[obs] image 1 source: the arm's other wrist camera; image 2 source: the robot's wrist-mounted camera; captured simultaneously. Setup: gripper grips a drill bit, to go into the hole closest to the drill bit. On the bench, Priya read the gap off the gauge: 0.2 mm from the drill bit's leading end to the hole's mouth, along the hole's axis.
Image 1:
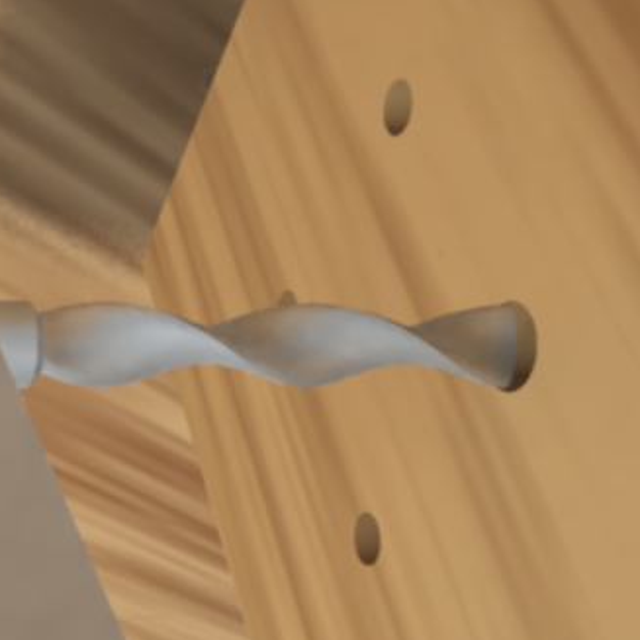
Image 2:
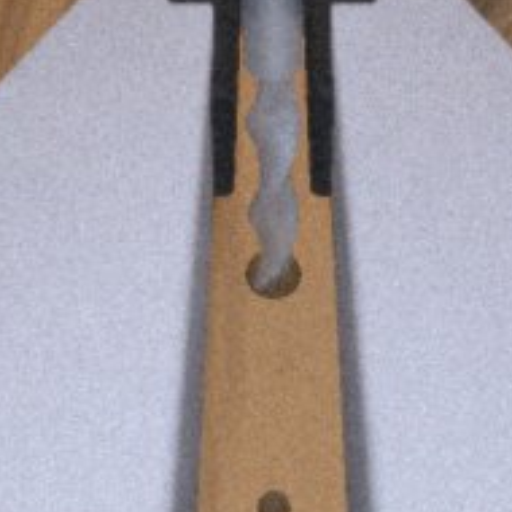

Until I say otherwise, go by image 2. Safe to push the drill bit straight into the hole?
Yes. It's lined up and straight, so guide it straight in.
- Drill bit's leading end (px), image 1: (505, 346)
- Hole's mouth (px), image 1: (509, 346)
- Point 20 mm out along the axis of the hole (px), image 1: (228, 345)
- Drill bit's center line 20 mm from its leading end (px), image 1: (224, 345)
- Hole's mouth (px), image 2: (273, 273)
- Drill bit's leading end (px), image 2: (272, 271)
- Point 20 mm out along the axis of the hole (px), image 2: (273, 155)
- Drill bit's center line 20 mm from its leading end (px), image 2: (272, 153)
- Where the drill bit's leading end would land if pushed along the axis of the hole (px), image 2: (272, 272)
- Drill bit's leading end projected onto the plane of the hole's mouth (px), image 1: (507, 346)
